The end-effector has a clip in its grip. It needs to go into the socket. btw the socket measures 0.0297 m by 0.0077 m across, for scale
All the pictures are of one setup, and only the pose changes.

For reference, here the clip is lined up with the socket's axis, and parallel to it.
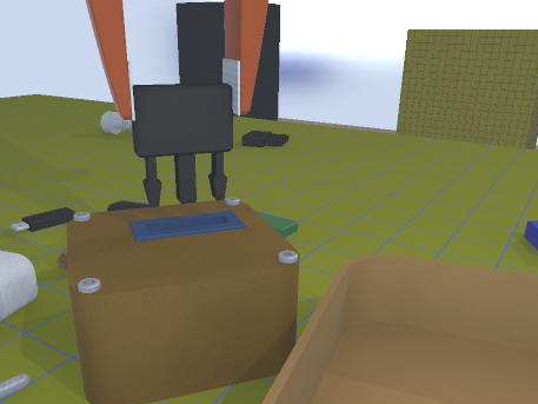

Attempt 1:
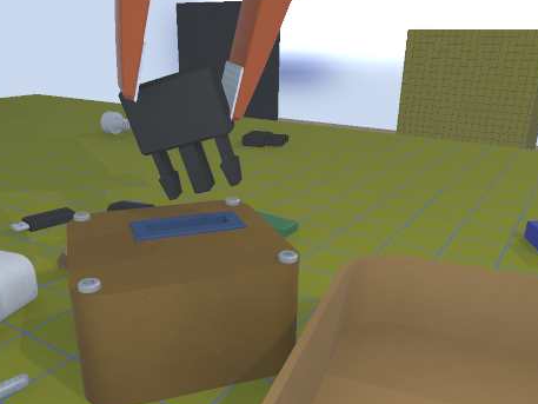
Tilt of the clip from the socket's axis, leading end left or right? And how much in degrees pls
Right, 17 degrees
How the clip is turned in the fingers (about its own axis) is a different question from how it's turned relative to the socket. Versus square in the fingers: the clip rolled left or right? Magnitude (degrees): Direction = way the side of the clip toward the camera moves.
Left, 34 degrees
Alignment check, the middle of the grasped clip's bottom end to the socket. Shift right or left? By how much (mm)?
Left, 6.8 mm
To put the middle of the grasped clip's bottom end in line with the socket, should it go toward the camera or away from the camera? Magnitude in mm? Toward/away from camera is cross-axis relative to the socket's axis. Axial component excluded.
Away, 1.4 mm
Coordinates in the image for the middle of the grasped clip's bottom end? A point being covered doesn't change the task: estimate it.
[205, 189]
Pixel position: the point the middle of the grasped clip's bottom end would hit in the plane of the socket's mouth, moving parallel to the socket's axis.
[206, 223]
